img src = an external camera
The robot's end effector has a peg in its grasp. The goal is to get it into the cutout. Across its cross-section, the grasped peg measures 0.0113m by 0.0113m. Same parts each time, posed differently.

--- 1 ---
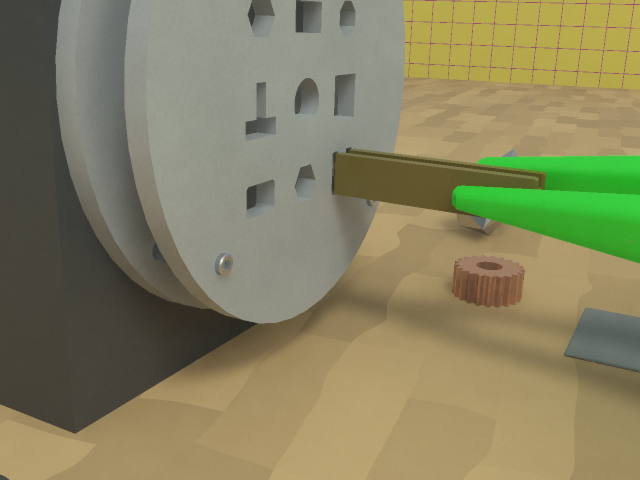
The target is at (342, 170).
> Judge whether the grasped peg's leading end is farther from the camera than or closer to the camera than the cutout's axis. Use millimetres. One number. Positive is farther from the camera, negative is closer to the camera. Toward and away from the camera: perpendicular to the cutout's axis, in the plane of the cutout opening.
0
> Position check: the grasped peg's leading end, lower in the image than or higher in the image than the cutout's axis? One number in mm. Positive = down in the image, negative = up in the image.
0
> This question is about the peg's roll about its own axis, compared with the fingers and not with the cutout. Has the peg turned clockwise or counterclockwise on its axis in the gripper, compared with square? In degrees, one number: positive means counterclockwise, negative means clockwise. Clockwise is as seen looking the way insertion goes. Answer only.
-14

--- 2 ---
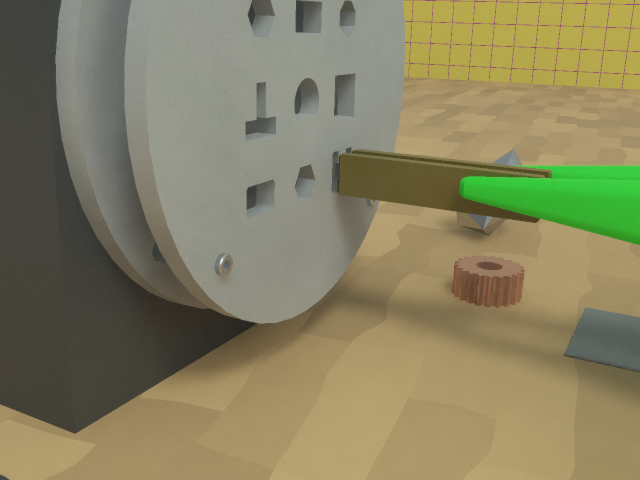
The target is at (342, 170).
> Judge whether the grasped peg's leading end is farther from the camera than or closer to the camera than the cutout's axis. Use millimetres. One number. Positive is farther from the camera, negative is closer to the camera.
0
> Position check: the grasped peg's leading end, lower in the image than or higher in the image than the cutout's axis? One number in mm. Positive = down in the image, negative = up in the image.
0
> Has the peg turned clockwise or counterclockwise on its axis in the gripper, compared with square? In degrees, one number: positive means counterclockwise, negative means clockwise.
0

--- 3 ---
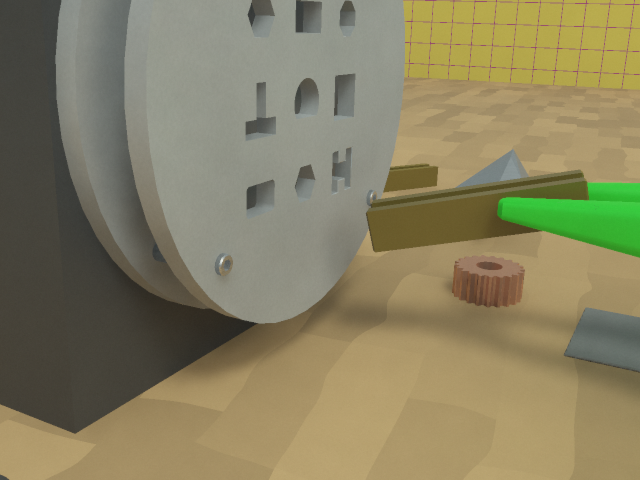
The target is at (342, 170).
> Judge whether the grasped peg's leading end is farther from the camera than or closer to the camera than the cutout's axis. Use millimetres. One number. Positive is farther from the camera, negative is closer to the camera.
-4
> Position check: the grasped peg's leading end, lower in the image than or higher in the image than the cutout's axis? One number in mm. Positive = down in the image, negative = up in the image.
+14
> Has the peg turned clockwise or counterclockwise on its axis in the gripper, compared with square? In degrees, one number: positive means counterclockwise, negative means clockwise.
+7
